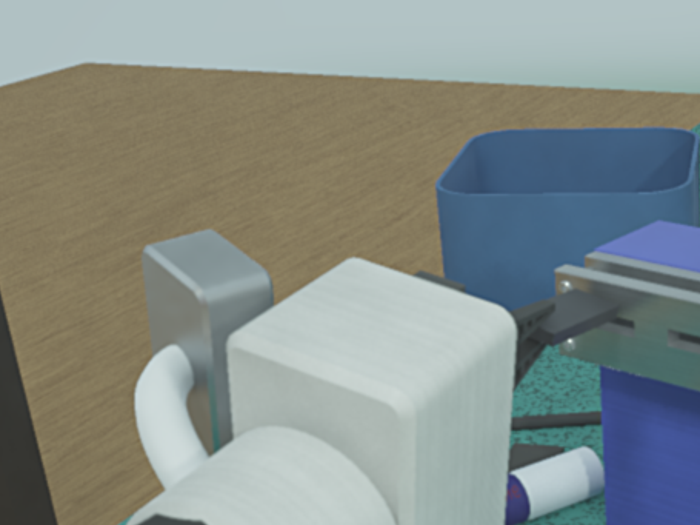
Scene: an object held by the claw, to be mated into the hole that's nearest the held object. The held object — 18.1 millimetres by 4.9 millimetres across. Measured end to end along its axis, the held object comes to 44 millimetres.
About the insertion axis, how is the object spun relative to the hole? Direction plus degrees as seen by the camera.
CW 11°
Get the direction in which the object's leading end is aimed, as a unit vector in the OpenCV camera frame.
[0.48, -0.29, 0.83]
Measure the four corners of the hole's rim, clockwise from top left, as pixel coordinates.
(589, 310), (634, 320), (634, 337), (590, 326)
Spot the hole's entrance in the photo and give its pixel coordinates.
(612, 324)
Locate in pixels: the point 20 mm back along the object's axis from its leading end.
(567, 315)
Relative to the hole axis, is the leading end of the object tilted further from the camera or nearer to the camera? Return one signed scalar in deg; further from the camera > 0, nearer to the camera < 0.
+11
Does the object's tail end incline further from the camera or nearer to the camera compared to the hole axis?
Nearer
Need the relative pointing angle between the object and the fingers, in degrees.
12
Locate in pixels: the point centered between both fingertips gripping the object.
(548, 318)
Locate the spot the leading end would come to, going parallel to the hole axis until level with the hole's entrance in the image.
(600, 300)
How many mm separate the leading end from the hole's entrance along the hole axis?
2.5 mm
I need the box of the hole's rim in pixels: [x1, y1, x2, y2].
[589, 310, 634, 337]
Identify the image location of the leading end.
(596, 303)
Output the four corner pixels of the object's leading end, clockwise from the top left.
(575, 287), (620, 305), (617, 318), (573, 301)
